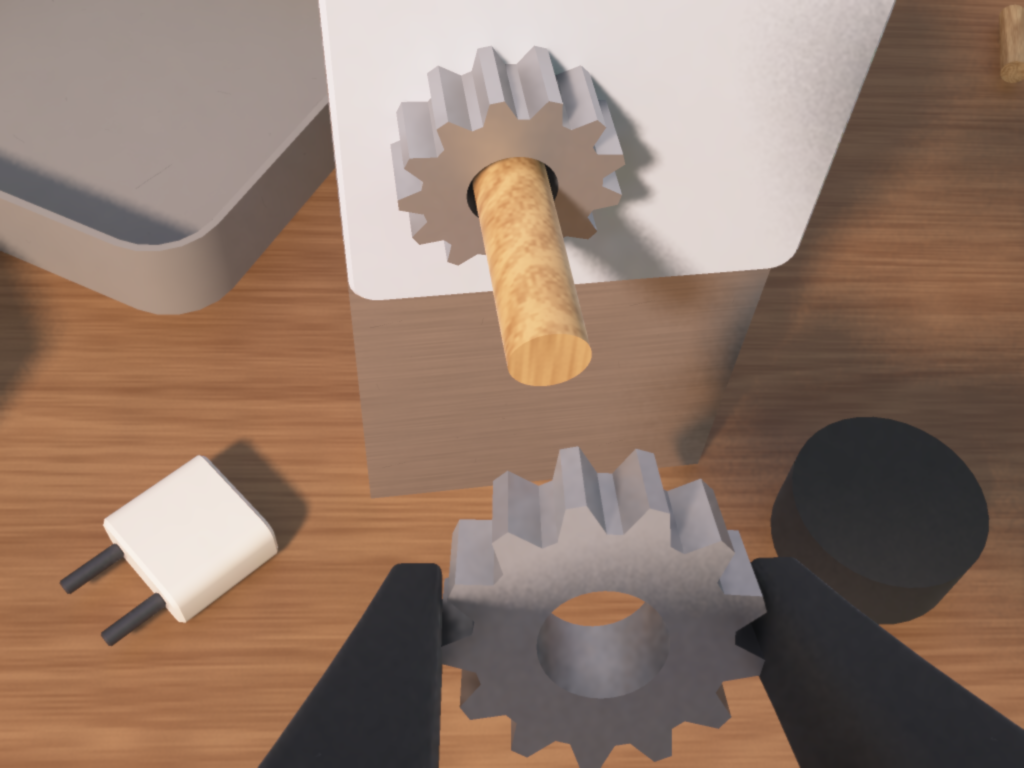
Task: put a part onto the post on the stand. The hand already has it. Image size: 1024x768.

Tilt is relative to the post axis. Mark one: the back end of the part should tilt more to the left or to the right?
right
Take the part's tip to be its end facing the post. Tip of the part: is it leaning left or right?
Right.
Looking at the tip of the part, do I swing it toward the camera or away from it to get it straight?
Toward
